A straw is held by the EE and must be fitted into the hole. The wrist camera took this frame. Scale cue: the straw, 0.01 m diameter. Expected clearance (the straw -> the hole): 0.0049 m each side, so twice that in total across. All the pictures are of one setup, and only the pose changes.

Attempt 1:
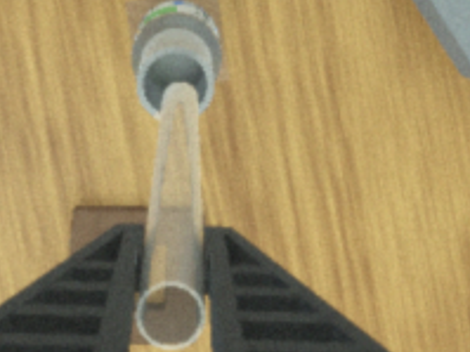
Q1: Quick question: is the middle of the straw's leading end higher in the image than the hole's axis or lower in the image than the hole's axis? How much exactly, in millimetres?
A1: 1 mm higher

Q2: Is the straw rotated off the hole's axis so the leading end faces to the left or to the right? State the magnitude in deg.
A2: 0 degrees
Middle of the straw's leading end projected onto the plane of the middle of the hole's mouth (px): (180, 82)

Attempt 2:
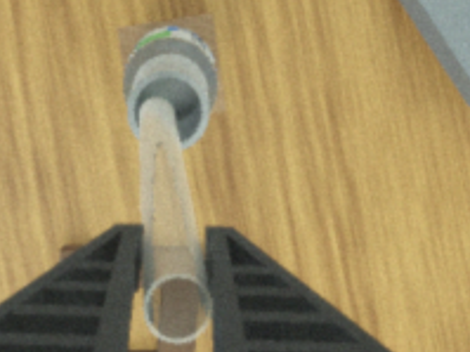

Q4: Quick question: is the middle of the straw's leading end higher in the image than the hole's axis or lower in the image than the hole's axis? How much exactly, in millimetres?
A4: 0 mm

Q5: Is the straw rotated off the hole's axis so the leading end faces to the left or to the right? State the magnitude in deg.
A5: 3 degrees left
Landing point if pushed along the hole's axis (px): (157, 111)

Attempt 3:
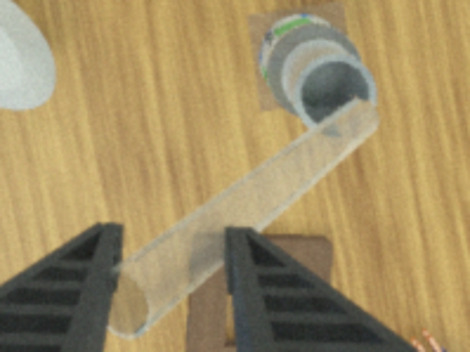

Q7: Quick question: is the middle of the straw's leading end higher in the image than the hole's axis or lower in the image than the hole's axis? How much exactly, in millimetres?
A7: 3 mm lower

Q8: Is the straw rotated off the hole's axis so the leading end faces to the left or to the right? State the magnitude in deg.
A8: 28 degrees right
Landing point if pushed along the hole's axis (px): (350, 105)

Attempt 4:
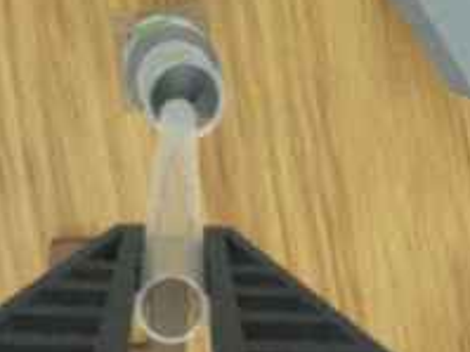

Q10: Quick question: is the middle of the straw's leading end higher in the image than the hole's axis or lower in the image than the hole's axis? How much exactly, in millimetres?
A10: 5 mm lower

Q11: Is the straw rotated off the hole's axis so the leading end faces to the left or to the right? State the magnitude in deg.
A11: 6 degrees right
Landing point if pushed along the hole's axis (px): (177, 115)

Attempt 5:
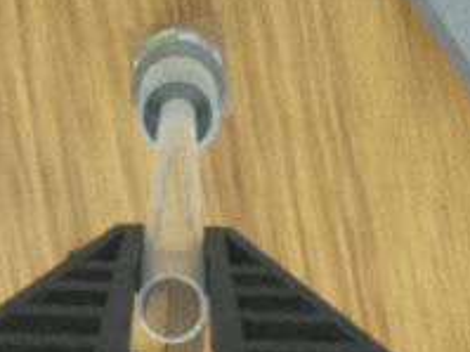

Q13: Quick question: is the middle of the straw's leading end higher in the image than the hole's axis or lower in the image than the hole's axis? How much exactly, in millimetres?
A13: 0 mm

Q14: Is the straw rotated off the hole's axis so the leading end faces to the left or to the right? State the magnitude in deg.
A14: 0 degrees
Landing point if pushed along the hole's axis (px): (177, 115)

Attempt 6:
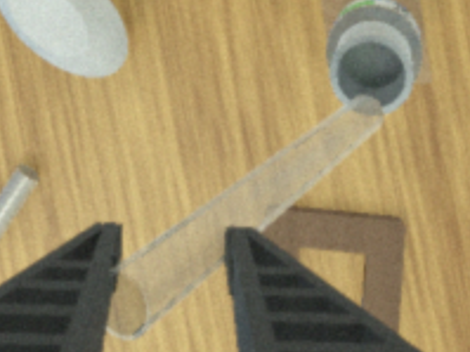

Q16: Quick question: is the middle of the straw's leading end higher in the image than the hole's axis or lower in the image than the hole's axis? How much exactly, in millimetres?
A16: 6 mm lower

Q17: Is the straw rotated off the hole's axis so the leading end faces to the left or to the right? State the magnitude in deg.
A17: 15 degrees right
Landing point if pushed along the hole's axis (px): (368, 96)

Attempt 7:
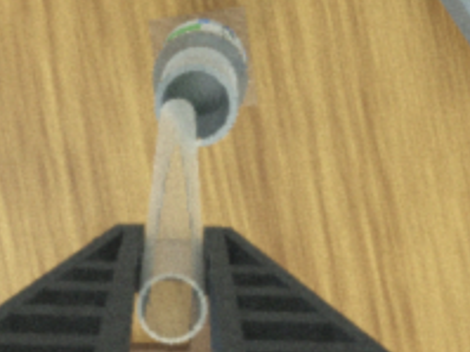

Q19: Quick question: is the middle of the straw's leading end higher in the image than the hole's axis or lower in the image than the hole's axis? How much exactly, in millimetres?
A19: 3 mm lower

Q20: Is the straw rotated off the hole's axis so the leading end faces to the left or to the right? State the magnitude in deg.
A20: 3 degrees left
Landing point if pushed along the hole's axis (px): (178, 113)

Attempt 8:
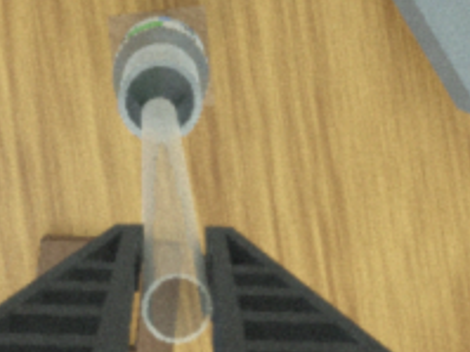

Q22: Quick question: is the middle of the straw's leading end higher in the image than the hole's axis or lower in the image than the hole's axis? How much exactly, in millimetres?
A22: 4 mm lower

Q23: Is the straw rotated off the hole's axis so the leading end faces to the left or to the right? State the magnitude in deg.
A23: 2 degrees left
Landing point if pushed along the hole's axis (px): (158, 115)
